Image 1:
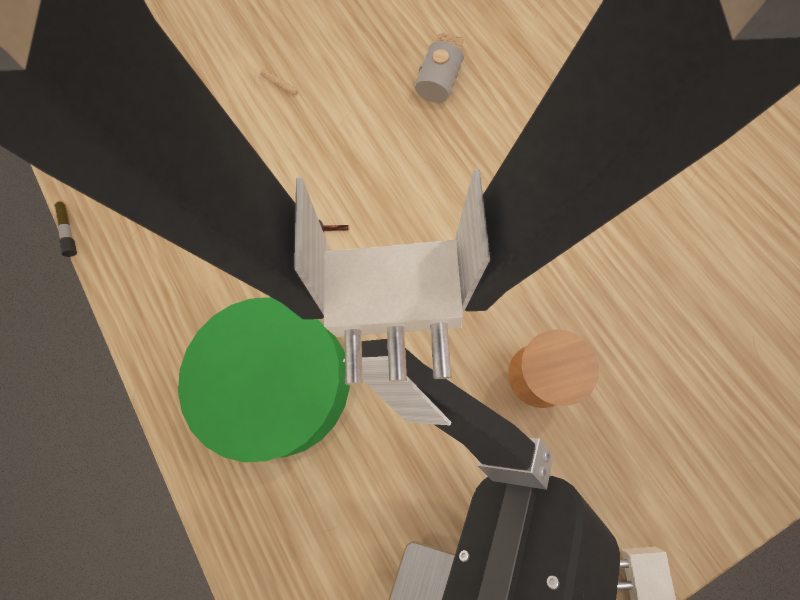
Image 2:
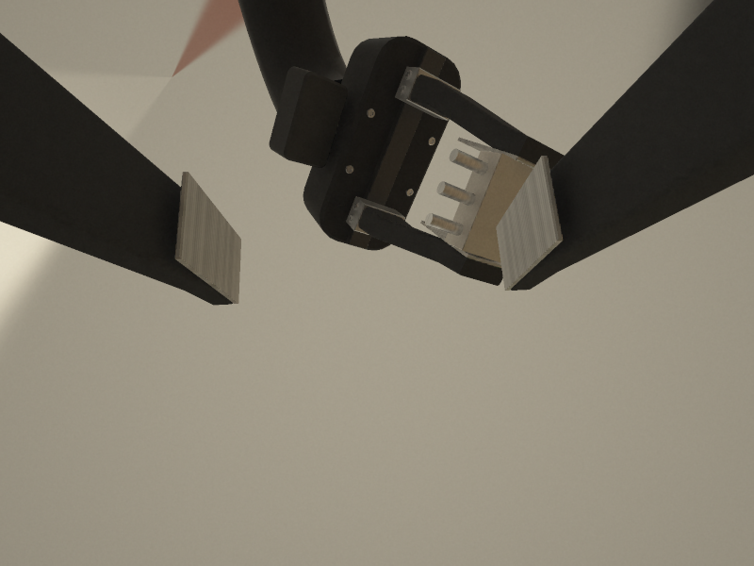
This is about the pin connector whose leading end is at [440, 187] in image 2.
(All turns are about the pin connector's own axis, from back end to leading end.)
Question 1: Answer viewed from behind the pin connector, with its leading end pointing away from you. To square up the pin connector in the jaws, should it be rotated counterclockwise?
yes
